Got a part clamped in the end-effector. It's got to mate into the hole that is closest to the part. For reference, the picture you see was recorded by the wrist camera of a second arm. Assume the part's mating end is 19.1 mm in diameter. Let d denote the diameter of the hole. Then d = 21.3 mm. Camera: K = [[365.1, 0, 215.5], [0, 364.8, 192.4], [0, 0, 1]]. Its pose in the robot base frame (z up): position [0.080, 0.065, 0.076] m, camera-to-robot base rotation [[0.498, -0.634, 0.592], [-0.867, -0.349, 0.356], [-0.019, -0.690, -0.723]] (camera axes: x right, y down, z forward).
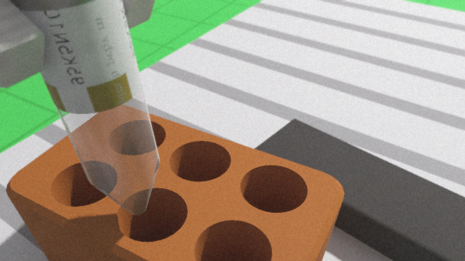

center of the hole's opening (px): x=152, y=213
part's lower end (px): x=138, y=209
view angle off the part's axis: 45°
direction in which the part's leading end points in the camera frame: [0.08, 0.70, 0.71]
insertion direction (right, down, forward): [0.02, 0.69, 0.72]
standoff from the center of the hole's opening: 3 mm
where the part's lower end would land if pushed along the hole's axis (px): x=139, y=214
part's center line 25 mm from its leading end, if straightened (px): x=120, y=142
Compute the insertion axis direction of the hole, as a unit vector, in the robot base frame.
[0.00, 0.00, -1.00]
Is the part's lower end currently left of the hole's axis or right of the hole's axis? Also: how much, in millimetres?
4 mm left
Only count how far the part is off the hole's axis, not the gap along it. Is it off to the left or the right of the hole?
left
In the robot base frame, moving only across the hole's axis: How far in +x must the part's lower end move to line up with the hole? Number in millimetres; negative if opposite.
2
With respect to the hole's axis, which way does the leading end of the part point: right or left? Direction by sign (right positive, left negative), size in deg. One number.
3
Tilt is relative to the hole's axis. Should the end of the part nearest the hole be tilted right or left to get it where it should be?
left
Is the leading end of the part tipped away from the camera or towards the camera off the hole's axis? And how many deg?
2° towards
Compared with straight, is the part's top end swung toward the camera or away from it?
The top end is swung away from the camera.
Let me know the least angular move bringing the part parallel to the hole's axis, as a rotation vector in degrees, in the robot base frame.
[3, 1, 0]
